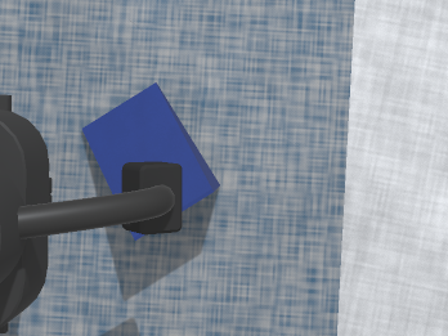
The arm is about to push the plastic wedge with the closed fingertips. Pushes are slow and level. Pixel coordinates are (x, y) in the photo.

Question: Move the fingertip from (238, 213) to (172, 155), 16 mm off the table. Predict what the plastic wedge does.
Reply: It slides, and turns counterclockwise by about 40° (seen from above).
